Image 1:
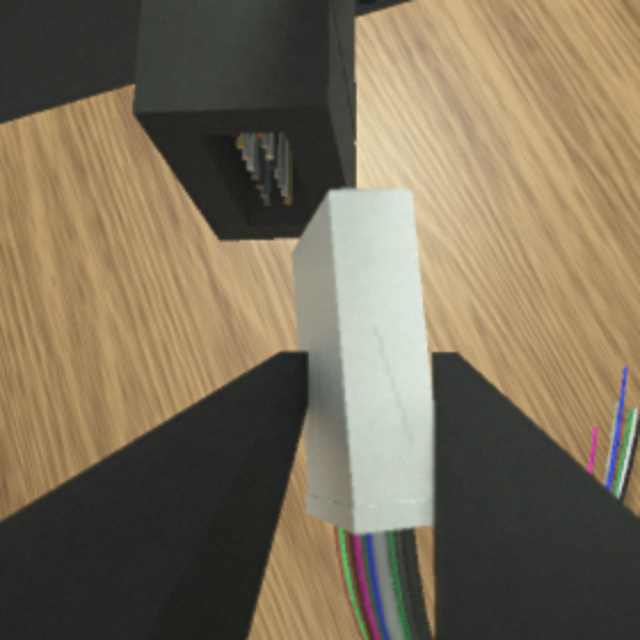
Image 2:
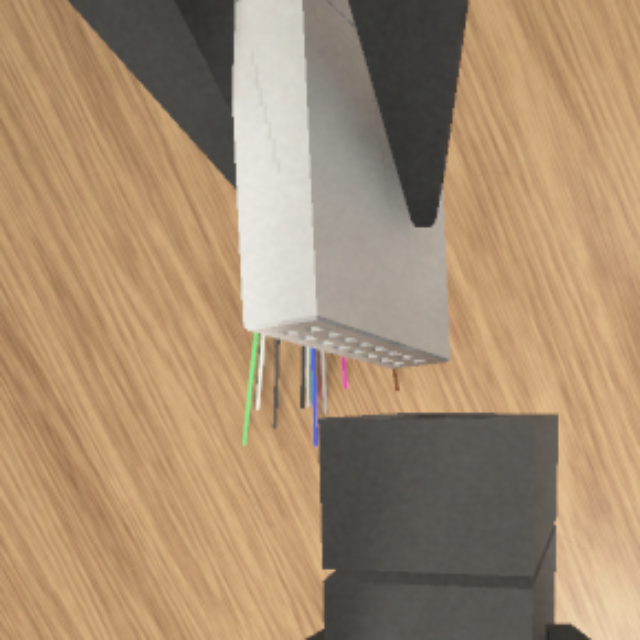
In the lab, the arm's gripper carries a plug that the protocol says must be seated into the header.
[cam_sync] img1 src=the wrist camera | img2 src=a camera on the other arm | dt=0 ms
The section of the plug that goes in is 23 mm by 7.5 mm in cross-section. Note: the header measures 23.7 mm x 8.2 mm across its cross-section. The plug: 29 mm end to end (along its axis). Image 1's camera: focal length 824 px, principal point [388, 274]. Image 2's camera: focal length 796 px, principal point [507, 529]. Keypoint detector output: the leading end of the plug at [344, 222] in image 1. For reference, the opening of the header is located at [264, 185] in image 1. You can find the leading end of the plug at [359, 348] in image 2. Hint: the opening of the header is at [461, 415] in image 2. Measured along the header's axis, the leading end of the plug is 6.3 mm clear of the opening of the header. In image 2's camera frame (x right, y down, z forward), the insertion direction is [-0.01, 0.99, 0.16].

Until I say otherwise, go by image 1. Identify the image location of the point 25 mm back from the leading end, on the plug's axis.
[365, 475]
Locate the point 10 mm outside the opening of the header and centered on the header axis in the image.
[261, 272]
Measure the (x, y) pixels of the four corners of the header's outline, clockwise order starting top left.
[198, 135], [284, 132], [315, 224], [248, 226]
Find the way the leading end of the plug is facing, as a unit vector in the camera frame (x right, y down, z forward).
[-0.09, -0.98, 0.19]
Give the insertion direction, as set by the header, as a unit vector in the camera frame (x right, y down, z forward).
[-0.02, -0.95, 0.31]
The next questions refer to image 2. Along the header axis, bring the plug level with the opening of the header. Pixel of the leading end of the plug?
[360, 415]
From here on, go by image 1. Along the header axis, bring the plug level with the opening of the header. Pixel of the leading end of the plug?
[344, 165]
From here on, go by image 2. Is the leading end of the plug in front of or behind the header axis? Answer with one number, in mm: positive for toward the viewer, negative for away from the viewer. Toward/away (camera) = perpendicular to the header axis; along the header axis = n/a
2.0
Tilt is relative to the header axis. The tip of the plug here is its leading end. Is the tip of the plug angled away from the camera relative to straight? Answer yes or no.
no
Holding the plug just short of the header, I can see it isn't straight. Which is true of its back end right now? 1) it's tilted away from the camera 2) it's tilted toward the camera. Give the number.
1
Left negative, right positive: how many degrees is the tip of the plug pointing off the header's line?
2°
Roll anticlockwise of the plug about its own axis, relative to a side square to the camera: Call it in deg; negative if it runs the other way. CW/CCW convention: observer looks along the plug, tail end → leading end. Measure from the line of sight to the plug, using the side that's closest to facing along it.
-34
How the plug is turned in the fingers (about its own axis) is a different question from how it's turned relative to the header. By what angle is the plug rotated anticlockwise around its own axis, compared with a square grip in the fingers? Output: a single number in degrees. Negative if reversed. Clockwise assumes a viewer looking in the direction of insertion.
-17
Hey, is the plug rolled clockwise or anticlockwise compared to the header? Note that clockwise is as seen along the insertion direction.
clockwise
